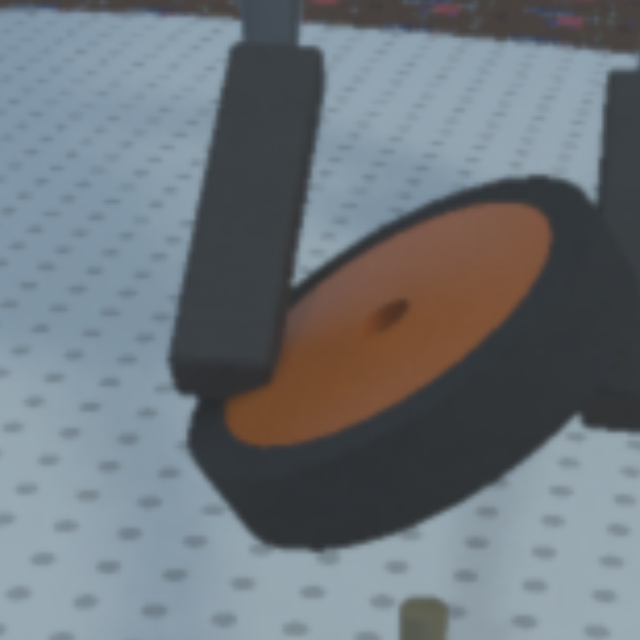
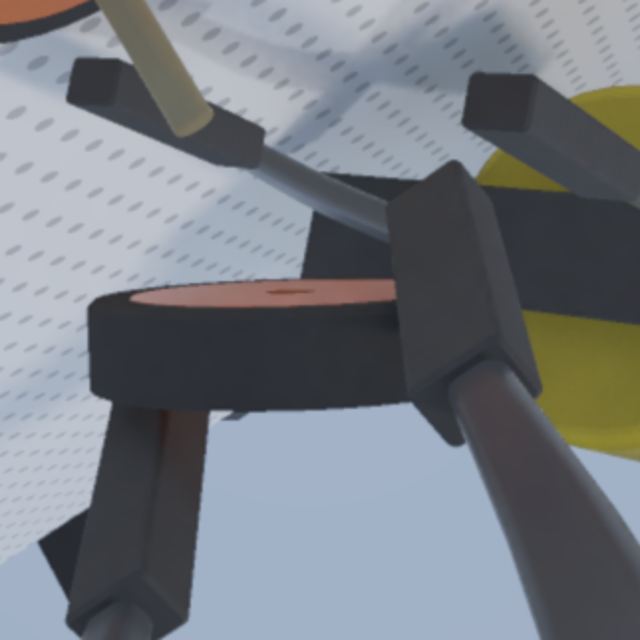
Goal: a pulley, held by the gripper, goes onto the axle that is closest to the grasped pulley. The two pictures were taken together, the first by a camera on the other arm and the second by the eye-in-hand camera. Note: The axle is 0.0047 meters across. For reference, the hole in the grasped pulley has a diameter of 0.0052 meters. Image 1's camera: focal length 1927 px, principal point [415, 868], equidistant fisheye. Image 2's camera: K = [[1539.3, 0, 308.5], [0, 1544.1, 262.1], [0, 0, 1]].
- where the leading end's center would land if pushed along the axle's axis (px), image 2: [188, 122]

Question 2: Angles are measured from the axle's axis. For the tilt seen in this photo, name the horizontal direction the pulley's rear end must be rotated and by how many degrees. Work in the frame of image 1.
Right, 33.5°

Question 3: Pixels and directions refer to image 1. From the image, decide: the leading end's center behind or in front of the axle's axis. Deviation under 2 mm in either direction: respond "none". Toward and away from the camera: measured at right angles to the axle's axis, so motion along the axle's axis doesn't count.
none
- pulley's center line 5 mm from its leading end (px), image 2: [291, 340]
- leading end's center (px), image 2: [290, 291]

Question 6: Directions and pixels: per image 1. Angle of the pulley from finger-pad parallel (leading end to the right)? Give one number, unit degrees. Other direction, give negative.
33.0
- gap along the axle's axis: 21.4 mm
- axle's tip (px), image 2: [194, 123]
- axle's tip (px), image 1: [424, 608]
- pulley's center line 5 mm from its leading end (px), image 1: [408, 353]

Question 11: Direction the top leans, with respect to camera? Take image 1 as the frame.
Toward the camera.
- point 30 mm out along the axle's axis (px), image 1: [440, 314]
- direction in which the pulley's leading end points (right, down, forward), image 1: [0.52, 0.63, 0.58]
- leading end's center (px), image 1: [437, 395]
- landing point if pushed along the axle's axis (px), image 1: [425, 600]
